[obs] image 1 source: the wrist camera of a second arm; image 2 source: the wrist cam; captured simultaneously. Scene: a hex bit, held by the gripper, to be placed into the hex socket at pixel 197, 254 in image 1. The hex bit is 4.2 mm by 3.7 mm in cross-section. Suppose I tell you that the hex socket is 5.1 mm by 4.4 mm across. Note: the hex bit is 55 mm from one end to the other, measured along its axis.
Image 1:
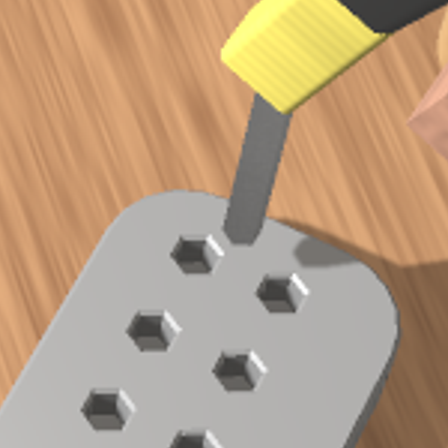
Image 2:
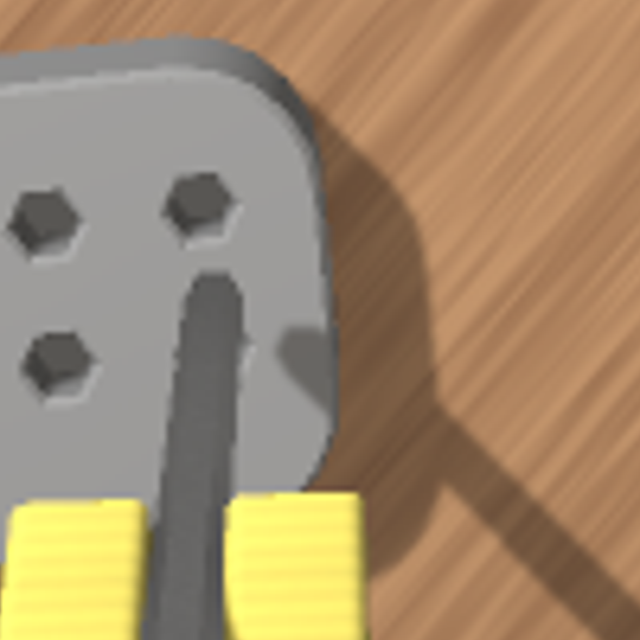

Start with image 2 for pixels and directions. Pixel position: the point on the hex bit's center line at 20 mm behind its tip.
[202, 415]

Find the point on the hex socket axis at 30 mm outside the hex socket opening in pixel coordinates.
[182, 374]

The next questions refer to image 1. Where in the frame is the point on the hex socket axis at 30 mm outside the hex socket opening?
[234, 92]

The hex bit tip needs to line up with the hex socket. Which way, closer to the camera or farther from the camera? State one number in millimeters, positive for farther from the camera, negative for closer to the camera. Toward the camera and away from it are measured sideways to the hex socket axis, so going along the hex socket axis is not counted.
0

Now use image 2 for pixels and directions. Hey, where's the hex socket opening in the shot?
[201, 210]

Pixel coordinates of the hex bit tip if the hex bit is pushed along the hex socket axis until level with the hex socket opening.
[217, 264]

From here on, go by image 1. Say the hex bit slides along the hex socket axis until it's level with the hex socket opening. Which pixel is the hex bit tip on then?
[233, 264]

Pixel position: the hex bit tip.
[241, 232]

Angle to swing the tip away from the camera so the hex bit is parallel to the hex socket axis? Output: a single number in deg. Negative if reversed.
0

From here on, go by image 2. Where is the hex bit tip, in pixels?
[214, 297]

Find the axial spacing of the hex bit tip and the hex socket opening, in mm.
7

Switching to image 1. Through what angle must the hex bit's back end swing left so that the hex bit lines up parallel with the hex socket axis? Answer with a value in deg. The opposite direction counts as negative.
0

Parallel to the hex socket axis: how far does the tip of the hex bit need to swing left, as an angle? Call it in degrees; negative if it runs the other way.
0
